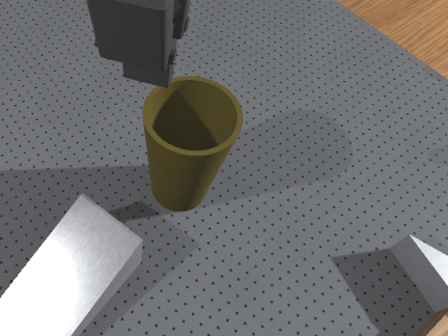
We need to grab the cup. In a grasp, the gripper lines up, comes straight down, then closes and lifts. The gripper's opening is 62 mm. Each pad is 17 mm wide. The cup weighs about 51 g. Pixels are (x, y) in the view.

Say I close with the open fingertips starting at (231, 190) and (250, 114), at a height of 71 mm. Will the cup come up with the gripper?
No.
